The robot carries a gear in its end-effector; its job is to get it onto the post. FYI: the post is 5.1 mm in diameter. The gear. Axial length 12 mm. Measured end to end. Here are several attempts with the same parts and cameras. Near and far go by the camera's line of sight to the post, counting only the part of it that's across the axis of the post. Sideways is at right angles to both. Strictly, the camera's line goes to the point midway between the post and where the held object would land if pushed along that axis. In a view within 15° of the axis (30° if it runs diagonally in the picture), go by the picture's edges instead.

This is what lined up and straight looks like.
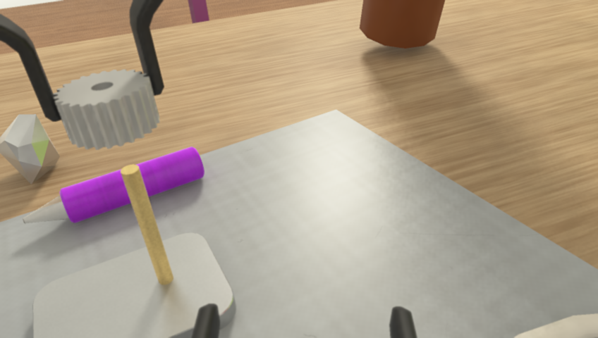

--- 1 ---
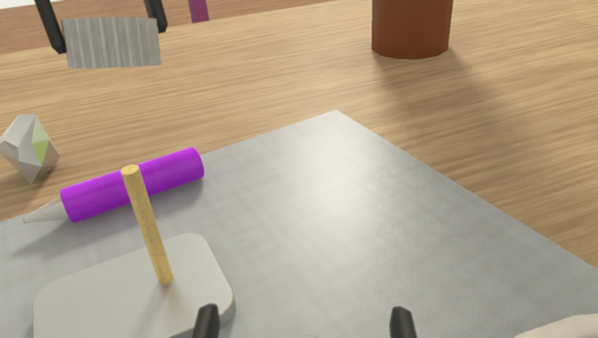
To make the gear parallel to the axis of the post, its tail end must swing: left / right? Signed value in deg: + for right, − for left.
-9
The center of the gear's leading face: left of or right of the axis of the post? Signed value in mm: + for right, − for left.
4.9
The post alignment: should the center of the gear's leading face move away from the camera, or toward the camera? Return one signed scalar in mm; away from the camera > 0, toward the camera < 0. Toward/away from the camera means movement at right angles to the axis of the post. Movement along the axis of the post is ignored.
-7.9
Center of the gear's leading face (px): (116, 66)
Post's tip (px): (129, 169)
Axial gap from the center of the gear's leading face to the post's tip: 27.2 mm
